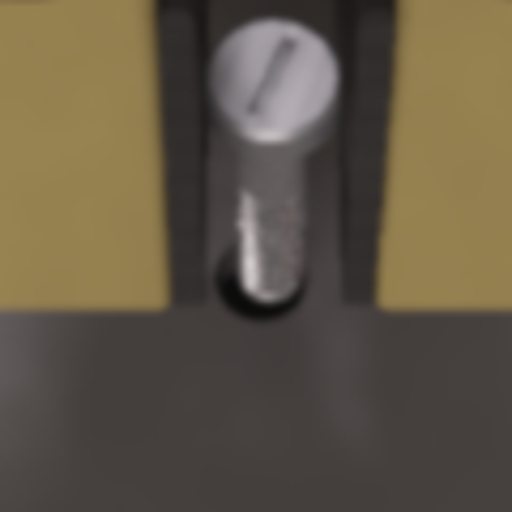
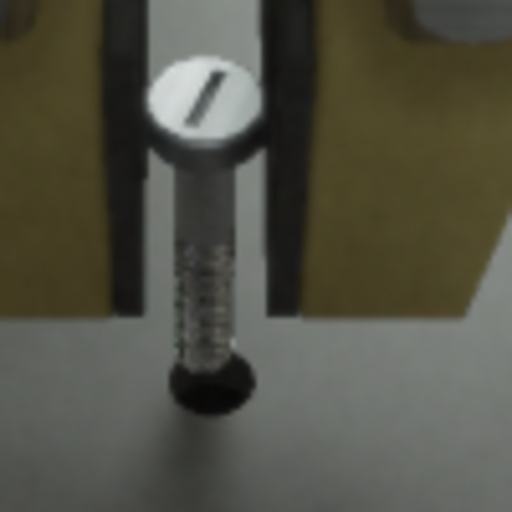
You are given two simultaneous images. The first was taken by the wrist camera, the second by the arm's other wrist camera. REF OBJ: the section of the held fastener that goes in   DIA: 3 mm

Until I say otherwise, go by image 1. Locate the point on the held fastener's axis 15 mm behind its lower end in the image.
(272,121)

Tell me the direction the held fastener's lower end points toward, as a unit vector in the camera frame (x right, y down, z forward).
[0.00, 0.46, 0.89]

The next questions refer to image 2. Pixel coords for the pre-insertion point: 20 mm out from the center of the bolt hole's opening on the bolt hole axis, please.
(215,117)

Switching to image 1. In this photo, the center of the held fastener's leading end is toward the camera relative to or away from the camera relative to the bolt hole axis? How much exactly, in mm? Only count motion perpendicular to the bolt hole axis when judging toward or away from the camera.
toward, 0.6 mm

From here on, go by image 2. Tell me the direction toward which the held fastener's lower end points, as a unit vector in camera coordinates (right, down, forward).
[0.00, 0.66, 0.75]

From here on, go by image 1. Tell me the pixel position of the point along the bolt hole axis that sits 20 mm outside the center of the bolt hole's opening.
(262,72)

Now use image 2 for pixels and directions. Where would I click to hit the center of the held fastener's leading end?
(203,351)

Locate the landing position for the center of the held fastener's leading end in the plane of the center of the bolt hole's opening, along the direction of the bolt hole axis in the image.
(203,372)

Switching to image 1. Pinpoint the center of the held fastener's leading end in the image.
(270,273)

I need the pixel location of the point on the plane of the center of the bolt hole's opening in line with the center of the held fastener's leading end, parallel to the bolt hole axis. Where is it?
(270,289)

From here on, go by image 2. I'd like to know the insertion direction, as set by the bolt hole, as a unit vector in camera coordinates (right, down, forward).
[0.00, 0.66, 0.75]

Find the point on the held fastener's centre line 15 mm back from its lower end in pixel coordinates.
(205,155)

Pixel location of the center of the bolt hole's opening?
(211,381)

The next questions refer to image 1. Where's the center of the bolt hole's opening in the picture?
(261,278)
